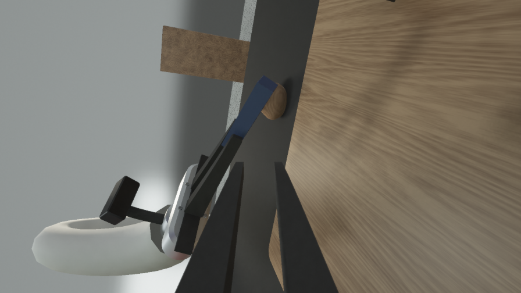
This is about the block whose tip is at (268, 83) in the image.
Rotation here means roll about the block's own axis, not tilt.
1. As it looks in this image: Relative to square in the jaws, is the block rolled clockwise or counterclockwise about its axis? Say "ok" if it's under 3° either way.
Clockwise

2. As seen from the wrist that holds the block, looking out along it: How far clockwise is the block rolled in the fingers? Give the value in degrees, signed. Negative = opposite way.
-19

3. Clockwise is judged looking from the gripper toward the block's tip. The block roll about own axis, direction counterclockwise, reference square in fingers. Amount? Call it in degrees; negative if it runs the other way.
19
